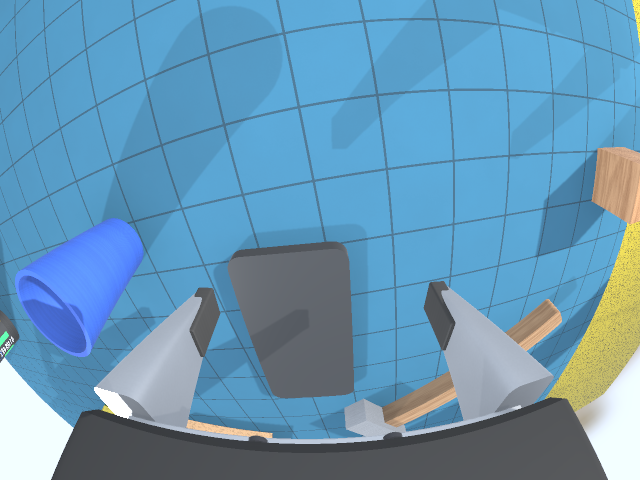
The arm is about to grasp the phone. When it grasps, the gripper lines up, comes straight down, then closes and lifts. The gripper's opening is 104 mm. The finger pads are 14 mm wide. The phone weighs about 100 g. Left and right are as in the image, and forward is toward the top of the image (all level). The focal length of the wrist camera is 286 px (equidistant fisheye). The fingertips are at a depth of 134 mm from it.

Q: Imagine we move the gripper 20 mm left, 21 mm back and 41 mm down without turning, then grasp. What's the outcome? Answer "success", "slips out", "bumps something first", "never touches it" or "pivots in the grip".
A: never touches it

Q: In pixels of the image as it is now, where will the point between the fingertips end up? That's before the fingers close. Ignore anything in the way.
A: (289, 285)

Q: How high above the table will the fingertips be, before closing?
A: 15 mm

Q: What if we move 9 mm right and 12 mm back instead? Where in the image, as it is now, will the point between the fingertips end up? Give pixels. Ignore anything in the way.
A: (338, 318)

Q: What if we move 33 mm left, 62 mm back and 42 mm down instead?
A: (275, 329)
